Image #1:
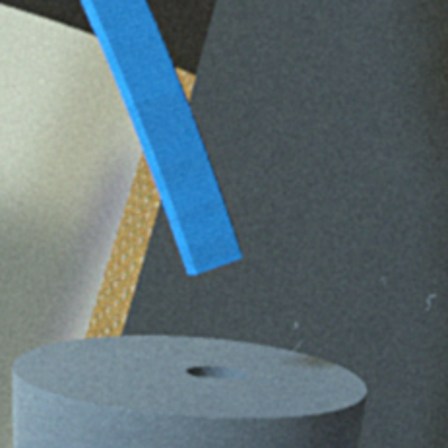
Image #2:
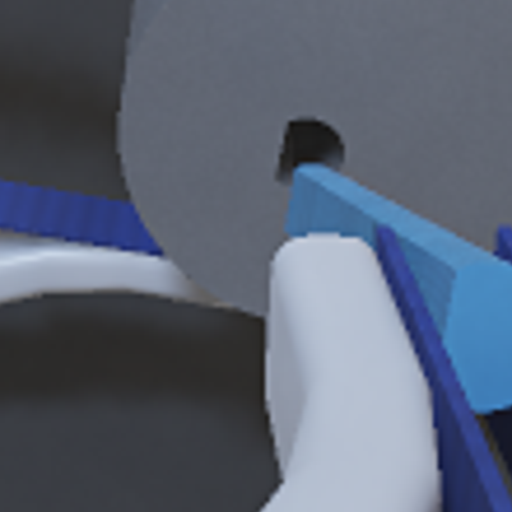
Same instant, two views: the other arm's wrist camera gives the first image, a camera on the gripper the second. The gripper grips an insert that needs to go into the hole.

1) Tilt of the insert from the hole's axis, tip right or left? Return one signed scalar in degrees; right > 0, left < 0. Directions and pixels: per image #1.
20

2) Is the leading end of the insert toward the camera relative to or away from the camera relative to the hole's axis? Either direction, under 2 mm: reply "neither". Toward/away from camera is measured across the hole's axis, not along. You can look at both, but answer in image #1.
neither

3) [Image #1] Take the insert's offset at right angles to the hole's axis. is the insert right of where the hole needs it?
no

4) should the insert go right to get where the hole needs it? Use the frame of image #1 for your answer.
yes

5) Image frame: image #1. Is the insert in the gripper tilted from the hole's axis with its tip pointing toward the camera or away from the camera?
away
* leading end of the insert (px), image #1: [215, 264]
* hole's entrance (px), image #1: [217, 373]
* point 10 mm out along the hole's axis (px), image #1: [222, 296]
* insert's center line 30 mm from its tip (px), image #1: [129, 37]
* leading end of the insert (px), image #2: [310, 202]
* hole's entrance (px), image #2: [305, 154]
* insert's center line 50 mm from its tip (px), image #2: [386, 260]
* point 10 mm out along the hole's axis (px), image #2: [310, 195]
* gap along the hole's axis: 14 mm
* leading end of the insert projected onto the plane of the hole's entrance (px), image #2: [303, 143]
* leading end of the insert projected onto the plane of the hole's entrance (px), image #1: [209, 373]
